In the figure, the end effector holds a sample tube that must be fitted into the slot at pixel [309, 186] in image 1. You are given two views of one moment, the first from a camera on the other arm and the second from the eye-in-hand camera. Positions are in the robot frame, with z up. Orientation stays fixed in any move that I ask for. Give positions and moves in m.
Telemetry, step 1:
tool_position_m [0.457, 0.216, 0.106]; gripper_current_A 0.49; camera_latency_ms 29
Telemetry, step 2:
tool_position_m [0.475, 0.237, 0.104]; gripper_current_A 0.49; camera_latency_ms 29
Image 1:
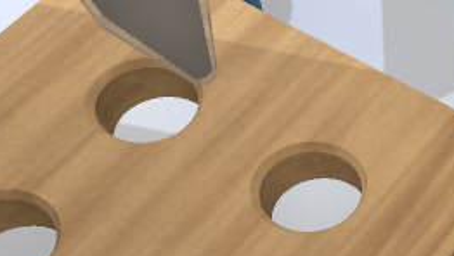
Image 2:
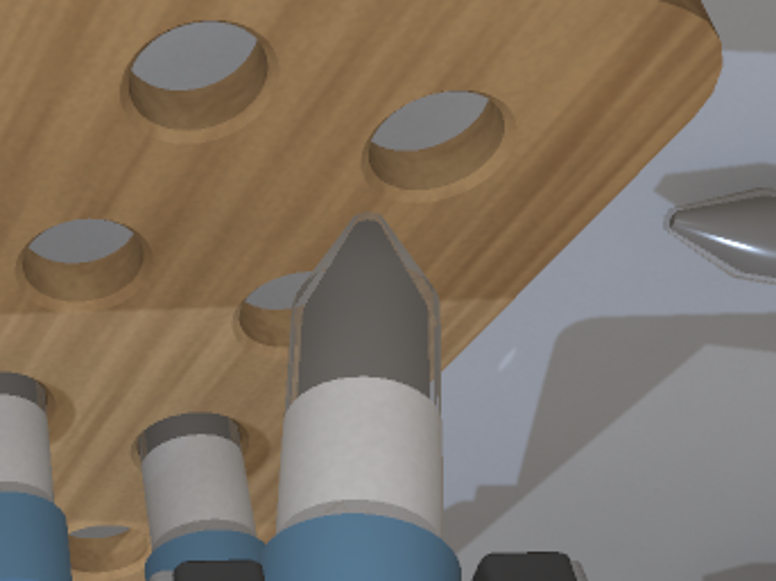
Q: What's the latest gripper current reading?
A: 0.49 A
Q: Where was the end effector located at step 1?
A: [0.457, 0.216, 0.106]
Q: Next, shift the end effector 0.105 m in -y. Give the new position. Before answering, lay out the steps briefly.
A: Now at [0.475, 0.237, 0.104]
Move by [0.000, -0.105, 0.000]
x: 0.475 + 0.000 = 0.475
y: 0.237 - 0.105 = 0.132
z: 0.104 + 0.000 = 0.104
Final answer: [0.475, 0.132, 0.104]
